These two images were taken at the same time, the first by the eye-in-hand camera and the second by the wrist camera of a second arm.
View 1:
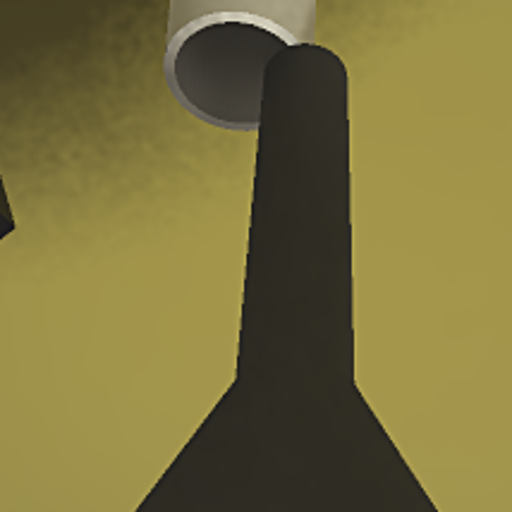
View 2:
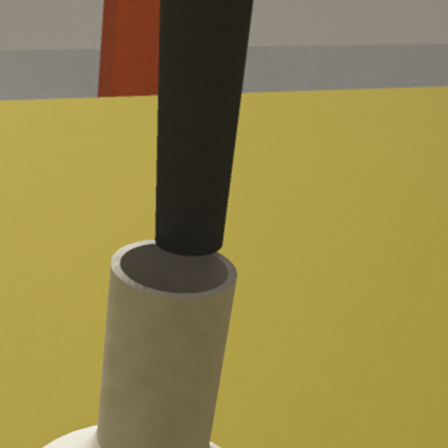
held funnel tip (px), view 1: (305, 80)
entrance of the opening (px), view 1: (238, 75)
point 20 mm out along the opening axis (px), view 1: (229, 196)
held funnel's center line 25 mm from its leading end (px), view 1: (300, 226)
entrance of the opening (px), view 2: (173, 266)
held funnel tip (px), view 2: (188, 242)
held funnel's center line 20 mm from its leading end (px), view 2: (196, 129)
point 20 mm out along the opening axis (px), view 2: (187, 151)
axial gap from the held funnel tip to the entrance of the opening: 0.5 mm
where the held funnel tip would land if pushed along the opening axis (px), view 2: (188, 244)
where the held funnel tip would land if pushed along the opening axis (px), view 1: (305, 77)
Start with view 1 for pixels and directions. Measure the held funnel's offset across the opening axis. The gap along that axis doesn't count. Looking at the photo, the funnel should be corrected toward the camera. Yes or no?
No
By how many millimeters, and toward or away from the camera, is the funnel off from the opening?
0.8 mm toward the camera.
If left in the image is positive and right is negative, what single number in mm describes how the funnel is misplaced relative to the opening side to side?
-9.4 mm
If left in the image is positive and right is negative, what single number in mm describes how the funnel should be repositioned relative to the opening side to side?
+9.4 mm
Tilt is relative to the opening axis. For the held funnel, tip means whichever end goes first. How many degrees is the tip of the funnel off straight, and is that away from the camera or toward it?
3.2°, away from the camera
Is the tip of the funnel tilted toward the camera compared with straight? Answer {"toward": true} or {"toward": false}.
{"toward": false}
